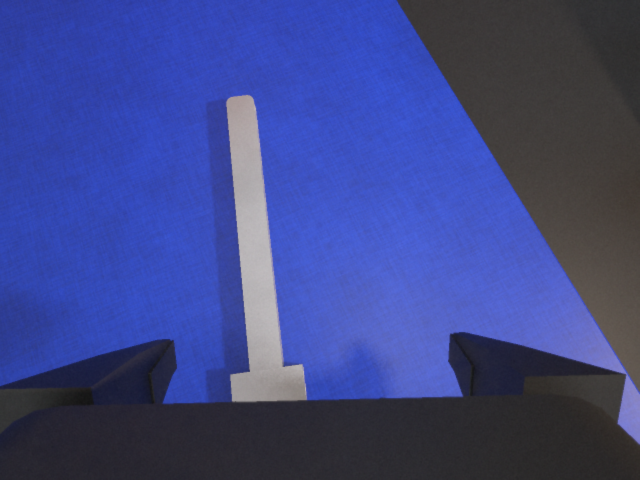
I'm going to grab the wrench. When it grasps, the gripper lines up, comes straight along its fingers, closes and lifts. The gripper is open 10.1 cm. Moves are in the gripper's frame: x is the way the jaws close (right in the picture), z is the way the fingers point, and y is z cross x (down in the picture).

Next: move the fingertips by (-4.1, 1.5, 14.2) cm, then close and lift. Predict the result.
It's held firmly, and lifts cleanly.

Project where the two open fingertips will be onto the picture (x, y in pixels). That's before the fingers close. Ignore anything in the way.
(185, 271) and (327, 268)

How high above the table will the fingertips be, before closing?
1.0 cm
